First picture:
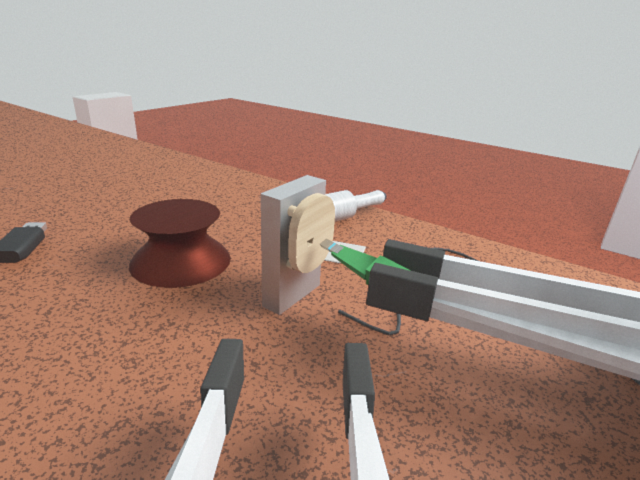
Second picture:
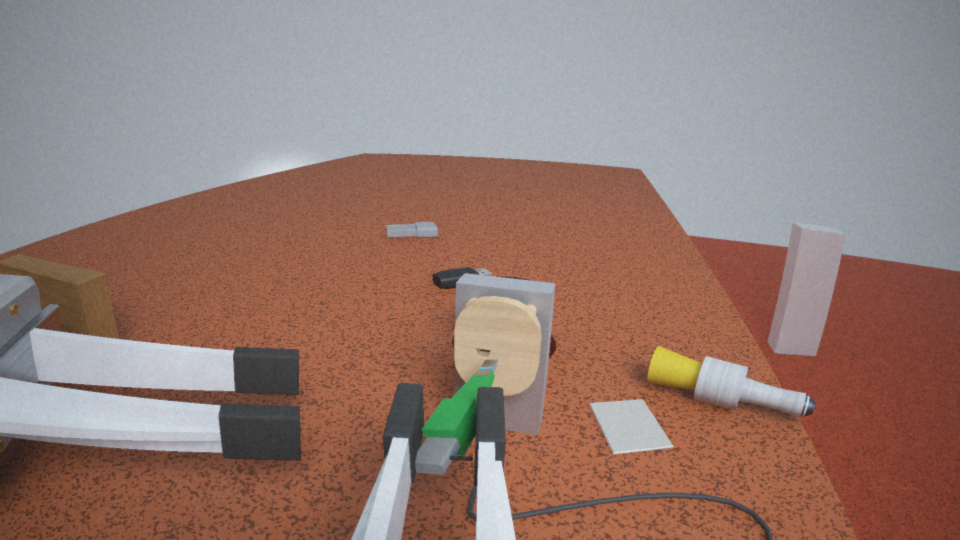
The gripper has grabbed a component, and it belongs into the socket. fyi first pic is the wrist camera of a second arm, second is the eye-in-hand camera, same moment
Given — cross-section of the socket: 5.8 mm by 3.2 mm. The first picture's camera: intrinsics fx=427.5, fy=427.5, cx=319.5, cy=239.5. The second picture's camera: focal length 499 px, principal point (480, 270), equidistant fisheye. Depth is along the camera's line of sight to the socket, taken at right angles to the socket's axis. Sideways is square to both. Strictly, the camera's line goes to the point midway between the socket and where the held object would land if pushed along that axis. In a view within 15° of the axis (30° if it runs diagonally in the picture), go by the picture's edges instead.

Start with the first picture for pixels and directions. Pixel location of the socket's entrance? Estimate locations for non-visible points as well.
(310, 242)
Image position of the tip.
(322, 243)
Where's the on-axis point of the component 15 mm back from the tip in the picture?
(346, 255)
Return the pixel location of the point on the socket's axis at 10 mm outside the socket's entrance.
(327, 248)
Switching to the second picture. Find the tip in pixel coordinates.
(492, 362)
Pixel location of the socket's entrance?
(482, 353)
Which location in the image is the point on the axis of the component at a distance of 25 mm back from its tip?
(468, 401)
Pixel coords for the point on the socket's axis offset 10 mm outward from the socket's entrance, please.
(475, 365)
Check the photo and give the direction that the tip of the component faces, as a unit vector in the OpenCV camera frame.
[0.34, -0.37, 0.87]
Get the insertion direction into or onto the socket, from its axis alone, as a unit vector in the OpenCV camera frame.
[0.25, -0.30, 0.92]
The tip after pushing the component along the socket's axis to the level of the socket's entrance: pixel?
(495, 357)
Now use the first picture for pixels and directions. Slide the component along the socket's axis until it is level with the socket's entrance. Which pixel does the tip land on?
(316, 240)
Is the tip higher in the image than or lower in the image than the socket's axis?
Higher
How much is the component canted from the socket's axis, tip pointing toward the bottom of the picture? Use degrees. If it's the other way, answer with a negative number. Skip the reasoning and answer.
-6.8
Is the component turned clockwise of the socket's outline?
No.
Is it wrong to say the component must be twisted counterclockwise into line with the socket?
Yes
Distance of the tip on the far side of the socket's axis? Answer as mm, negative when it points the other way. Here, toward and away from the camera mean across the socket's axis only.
+4.6
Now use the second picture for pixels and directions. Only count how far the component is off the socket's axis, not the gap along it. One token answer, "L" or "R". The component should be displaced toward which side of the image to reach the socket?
L
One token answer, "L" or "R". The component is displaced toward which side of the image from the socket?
R
